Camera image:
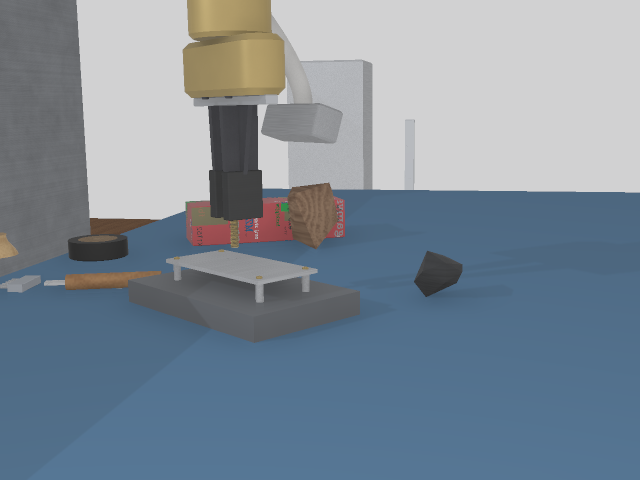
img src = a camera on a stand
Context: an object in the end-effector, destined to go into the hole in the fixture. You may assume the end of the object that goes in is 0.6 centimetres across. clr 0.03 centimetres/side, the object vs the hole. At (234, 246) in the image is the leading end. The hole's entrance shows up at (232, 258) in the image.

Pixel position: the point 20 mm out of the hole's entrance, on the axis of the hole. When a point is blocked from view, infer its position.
(231, 230)
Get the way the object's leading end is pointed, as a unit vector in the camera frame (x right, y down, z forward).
[0.00, 0.98, 0.18]
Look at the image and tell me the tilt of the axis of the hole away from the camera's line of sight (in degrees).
79
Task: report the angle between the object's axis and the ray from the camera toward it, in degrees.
79
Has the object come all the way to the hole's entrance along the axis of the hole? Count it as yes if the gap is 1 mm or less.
no
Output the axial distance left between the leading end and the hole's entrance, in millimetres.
7.9
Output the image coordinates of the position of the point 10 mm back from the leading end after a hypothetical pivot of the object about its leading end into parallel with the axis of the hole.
(234, 232)
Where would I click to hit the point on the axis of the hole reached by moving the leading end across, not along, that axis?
(231, 247)
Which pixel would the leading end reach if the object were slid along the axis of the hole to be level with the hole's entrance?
(235, 258)
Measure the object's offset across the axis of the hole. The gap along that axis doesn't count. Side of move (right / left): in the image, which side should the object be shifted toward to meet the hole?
Left
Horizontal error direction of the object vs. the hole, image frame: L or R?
R
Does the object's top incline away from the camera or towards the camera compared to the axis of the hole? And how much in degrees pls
Can't tell exactly from this view: probably between 4 degrees towards and 24 degrees away. A closer look or another angle would help.
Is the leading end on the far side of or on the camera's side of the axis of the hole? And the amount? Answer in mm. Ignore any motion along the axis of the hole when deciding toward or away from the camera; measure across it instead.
Can't tell exactly from this view: probably between 10.0 mm to the camera's side and 6.0 mm to the far side. A closer look or another angle would help.
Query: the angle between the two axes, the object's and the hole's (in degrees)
1
